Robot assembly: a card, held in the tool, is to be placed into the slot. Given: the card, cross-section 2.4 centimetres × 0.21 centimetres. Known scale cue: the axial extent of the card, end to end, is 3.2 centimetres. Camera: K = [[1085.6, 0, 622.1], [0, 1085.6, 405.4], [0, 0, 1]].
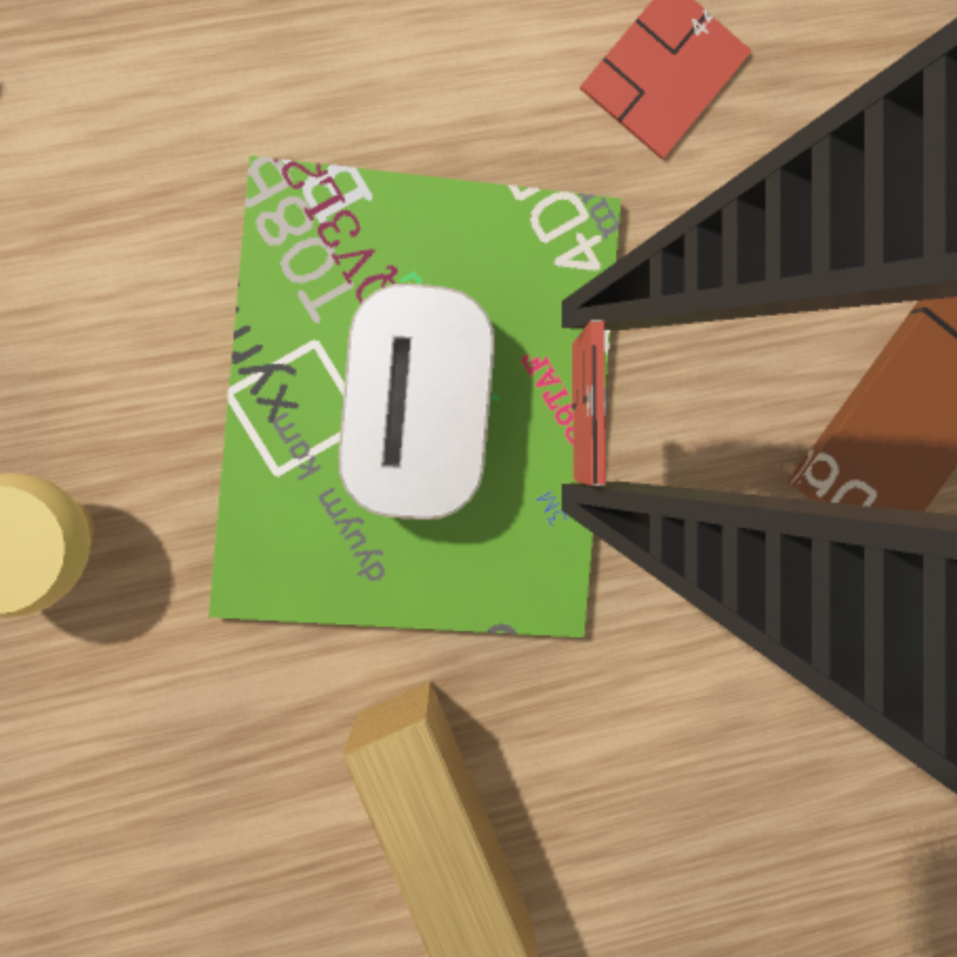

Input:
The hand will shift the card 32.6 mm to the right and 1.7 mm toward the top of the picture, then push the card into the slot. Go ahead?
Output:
Not yet. That move goes the wrong way. Tilt the card's rear end 3° toward the bottom of the picture, pivoting on its leading end. Turn it 5° clockwise, as seen from its rear end. Move the card 32.6 mm to the left and 1.7 mm toward the top of the picture. Then slide it straight in.

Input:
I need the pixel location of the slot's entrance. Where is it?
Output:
(396, 402)

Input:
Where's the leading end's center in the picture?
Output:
(578, 411)

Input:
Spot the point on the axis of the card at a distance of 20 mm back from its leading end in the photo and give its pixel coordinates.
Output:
(589, 406)

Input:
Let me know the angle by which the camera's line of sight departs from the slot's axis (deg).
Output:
3

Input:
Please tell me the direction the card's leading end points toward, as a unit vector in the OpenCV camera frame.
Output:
[-0.13, 0.04, 0.99]

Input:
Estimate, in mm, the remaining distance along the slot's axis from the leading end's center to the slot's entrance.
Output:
Unclear from nearly end-on: roughly 8 to 30 mm. A look from the side would settle it.

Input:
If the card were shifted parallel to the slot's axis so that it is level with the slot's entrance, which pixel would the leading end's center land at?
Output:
(564, 410)
